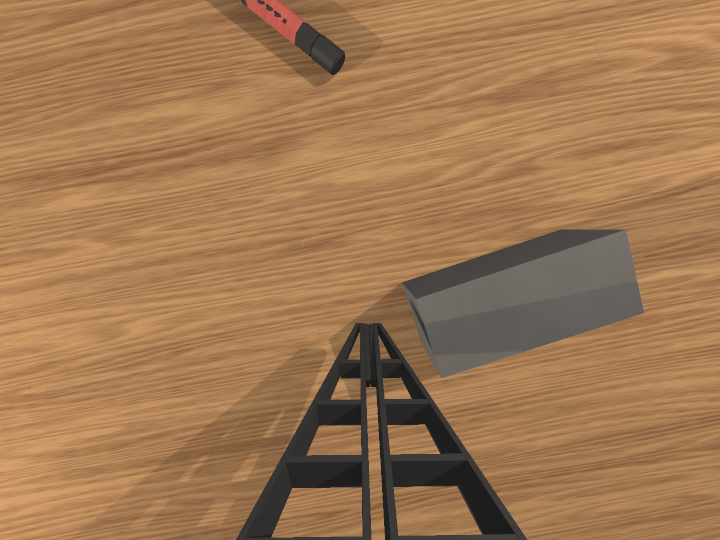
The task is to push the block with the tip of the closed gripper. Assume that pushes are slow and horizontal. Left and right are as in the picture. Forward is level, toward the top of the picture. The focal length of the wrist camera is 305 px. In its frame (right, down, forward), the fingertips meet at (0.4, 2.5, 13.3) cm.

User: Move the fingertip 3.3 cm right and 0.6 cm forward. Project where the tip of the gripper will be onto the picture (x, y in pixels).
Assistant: (443, 313)

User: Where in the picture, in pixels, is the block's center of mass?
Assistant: (507, 295)

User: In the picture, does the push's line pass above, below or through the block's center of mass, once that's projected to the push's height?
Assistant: Through it

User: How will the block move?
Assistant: It slides along with almost no turn.
